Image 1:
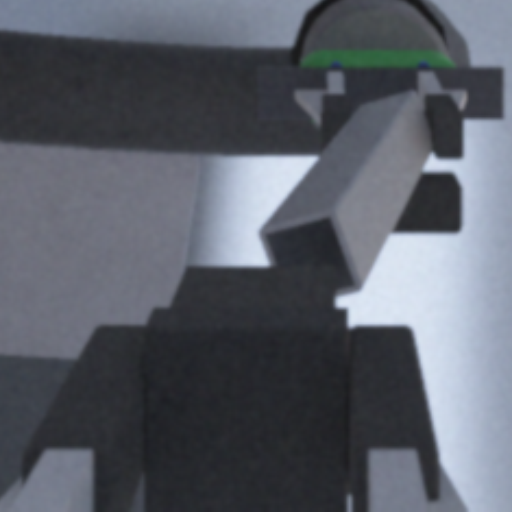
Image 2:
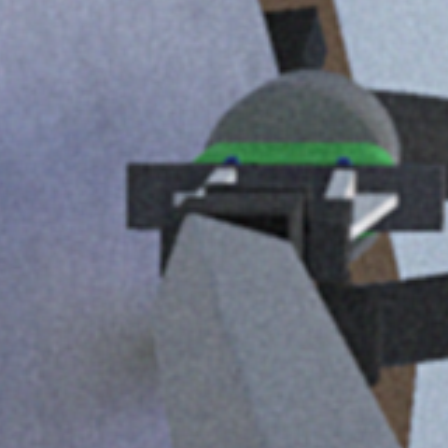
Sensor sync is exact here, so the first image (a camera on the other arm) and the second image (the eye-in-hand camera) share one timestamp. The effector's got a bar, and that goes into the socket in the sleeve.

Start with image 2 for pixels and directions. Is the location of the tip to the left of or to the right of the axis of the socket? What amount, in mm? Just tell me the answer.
6 mm right
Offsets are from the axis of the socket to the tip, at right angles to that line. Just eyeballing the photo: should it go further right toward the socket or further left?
It should go further left.
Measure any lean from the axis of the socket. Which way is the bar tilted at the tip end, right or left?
Left
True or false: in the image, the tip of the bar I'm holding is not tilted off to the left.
False
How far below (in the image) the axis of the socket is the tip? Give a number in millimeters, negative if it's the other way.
-12
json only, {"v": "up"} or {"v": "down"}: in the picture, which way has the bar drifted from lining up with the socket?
{"v": "up"}
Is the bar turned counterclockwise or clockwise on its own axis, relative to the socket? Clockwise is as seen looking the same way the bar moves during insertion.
Clockwise
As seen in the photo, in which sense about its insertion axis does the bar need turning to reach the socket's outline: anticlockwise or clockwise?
anticlockwise
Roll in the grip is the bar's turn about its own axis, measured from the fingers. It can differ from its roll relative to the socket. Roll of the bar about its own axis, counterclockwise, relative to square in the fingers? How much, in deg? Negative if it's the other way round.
-21
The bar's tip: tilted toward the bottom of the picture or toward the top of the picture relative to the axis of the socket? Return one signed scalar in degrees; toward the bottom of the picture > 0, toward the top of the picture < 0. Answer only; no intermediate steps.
-6
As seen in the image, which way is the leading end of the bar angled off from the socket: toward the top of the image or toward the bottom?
top
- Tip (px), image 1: (309, 259)
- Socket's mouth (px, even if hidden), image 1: (261, 339)
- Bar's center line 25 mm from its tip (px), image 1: (337, 217)
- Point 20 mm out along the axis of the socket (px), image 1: (268, 292)
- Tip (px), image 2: (222, 281)
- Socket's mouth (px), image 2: (243, 259)
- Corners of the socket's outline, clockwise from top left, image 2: (198, 213), (288, 214), (288, 304), (198, 303)
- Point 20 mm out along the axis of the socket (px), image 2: (230, 278)
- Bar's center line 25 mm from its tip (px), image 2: (240, 335)
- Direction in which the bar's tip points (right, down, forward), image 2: [-0.26, -0.12, 0.96]
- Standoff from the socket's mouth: 72 mm
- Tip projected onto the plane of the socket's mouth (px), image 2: (270, 209)
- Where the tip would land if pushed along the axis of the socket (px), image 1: (301, 413)
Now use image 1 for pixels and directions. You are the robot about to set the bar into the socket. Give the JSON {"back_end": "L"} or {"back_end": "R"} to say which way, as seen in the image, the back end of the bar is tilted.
{"back_end": "R"}
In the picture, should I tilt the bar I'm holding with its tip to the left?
No
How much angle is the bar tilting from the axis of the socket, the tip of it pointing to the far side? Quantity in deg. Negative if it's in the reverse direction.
8
